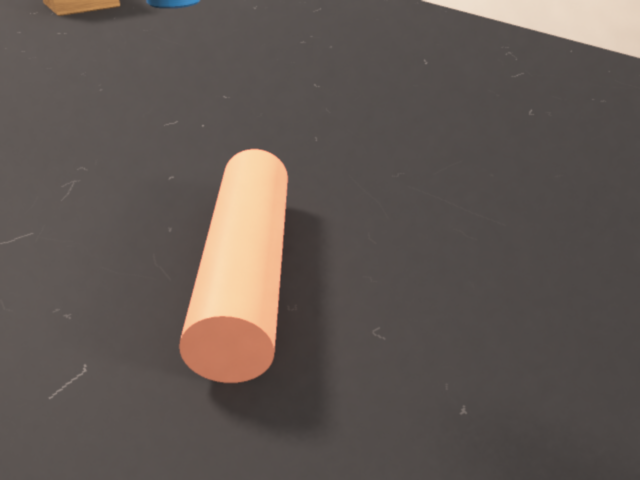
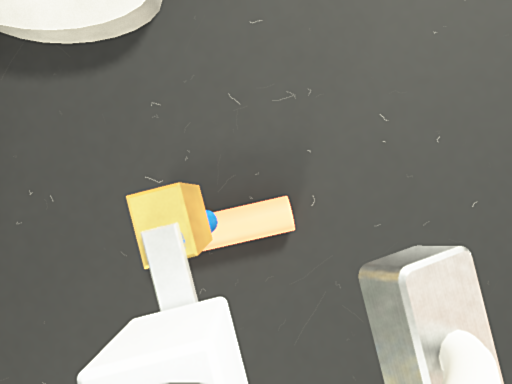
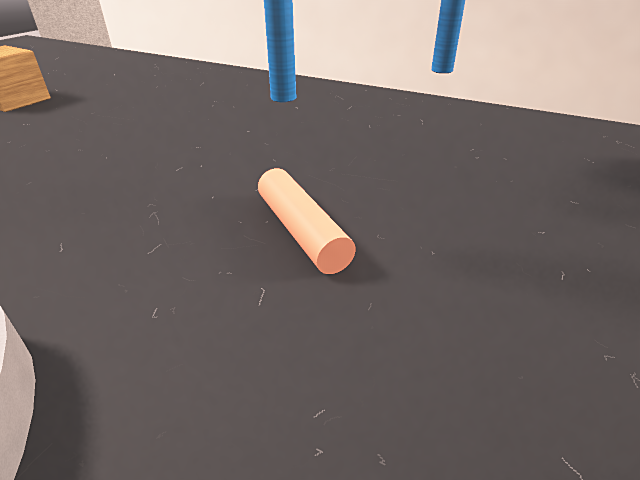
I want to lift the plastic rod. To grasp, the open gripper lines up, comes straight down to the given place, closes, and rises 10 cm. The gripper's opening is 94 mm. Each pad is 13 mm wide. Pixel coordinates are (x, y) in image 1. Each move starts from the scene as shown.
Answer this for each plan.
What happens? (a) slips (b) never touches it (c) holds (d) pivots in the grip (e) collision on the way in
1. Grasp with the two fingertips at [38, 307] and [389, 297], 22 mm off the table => a
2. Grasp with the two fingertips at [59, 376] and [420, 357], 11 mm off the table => a
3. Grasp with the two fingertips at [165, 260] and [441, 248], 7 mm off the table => c
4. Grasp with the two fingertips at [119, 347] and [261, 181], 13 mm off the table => e
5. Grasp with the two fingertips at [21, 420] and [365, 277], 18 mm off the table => a
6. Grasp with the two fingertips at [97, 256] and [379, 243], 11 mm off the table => c
